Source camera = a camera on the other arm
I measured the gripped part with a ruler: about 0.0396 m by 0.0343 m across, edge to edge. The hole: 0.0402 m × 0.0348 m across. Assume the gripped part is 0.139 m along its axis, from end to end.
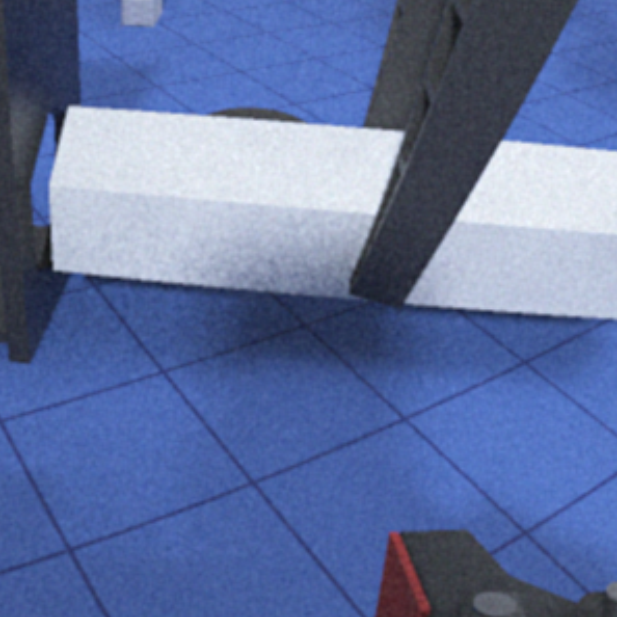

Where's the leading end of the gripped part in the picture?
[72, 189]

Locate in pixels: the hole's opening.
[55, 189]

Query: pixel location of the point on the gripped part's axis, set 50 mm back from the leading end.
[301, 209]

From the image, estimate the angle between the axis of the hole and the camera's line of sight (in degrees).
76°

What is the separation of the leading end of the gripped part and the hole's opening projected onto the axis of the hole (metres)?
0.0038 m

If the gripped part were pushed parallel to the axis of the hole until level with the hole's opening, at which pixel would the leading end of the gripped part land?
[55, 188]
